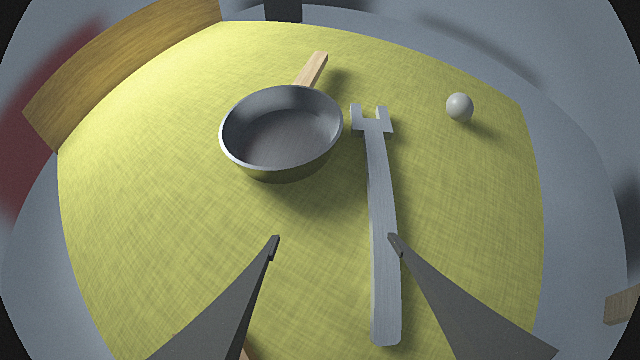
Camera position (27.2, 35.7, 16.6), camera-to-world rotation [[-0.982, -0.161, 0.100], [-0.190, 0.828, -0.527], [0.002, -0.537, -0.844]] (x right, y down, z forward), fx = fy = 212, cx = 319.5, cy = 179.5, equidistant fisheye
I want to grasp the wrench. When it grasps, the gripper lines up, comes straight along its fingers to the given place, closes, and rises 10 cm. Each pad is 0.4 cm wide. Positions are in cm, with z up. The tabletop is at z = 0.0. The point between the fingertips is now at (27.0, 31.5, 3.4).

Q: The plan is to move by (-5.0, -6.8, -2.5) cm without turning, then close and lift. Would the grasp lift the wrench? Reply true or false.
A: true

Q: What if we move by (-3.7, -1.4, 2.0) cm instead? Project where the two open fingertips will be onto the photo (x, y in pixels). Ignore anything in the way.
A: (342, 217) and (448, 212)

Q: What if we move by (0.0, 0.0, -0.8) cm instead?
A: (282, 240) and (383, 238)
